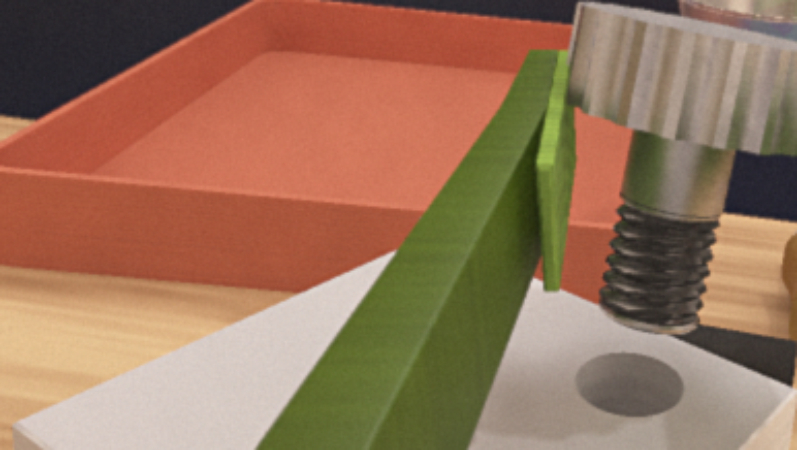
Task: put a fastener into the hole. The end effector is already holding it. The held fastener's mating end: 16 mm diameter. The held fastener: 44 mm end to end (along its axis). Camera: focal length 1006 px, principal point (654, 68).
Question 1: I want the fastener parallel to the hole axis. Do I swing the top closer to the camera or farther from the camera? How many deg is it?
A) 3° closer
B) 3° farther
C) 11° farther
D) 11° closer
D
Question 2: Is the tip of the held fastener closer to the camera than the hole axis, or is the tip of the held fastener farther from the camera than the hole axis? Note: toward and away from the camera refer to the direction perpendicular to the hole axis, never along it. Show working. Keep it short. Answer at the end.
Tip at (647, 315), hole at (629, 383)
Gap along the axis ≈ 9.1 mm
Pushed straight in, it lands at (641, 367)
Its miss has a component of 16.6 px farther from the camera
Scale that way ≈ 3.79 px/mm
Offset = 16.6 / 3.79 = 4.4 mm
Final answer: Farther
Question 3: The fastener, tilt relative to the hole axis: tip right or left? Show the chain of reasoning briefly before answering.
Tip at (647, 315)
30 mm back along its center line: (687, 122)
If it were straight, that would be at (668, 128)
The difference has a component of 19.1 px right
At about 6.9 px/mm, that's 19.1 / 6.9 = 2.8 mm
Its top leans asin(2.8 / 30) = 5° that way, so its tip points left
Final answer: Left
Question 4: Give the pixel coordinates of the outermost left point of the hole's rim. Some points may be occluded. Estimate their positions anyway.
(575, 376)
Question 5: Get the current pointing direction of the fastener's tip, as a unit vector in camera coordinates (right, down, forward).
[-0.20, 0.98, 0.10]
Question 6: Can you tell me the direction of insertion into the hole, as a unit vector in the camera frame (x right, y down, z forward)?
[-0.10, 0.96, 0.28]
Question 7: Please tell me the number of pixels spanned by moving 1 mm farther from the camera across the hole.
3.9
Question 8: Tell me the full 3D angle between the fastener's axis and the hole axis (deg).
12°
